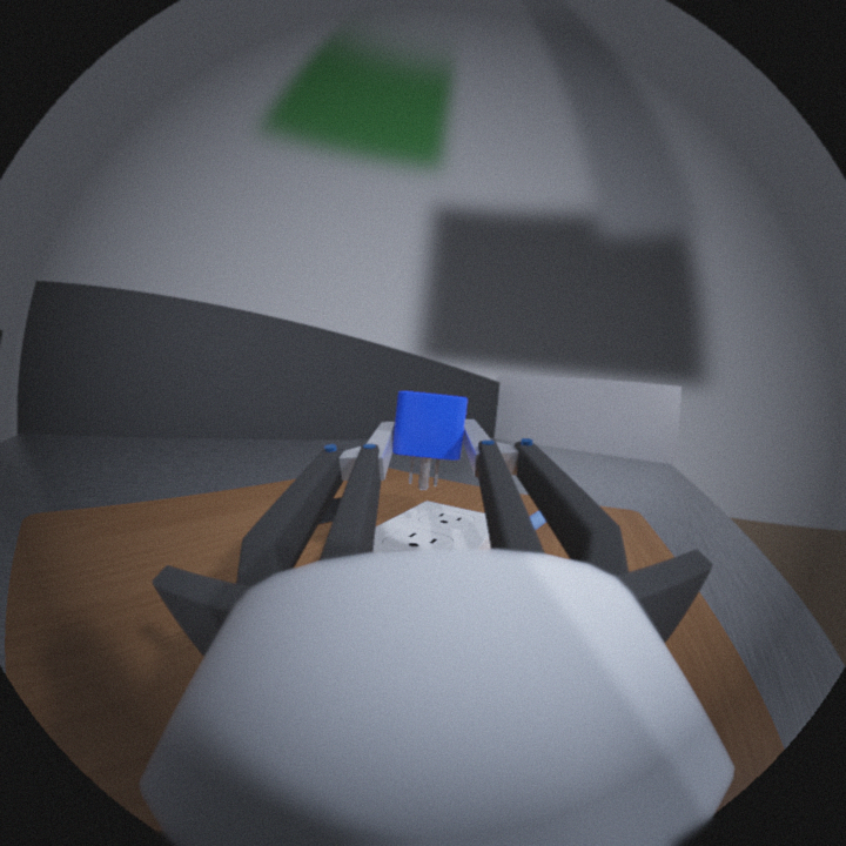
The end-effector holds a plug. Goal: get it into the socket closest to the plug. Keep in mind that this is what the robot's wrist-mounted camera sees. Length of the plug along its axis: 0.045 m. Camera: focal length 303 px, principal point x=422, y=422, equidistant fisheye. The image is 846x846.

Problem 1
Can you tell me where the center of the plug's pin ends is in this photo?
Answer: x=422, y=485

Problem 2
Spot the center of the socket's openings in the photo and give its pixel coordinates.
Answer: x=418, y=541

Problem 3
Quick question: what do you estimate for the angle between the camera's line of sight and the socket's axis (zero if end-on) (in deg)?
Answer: 65.2°

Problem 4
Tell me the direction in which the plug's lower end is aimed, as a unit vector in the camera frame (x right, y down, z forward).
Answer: [-0.10, 0.99, 0.04]

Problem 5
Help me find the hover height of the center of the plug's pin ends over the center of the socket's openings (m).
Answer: 0.0320 m

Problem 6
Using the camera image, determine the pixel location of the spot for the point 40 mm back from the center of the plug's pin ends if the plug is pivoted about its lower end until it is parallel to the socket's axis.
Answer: x=431, y=404

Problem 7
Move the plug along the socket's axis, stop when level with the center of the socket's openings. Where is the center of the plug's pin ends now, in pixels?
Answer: x=416, y=544

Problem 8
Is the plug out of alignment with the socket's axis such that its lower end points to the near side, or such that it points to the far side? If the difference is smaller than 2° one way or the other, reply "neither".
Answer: neither

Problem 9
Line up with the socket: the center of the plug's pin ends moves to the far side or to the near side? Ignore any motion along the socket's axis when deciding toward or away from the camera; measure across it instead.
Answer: far side

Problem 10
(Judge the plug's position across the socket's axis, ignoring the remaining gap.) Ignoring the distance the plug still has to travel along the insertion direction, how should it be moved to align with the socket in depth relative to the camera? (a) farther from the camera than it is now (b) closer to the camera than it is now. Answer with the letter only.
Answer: a

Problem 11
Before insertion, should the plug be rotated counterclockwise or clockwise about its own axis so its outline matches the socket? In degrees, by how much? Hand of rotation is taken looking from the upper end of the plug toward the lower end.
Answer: clockwise, 25.6°
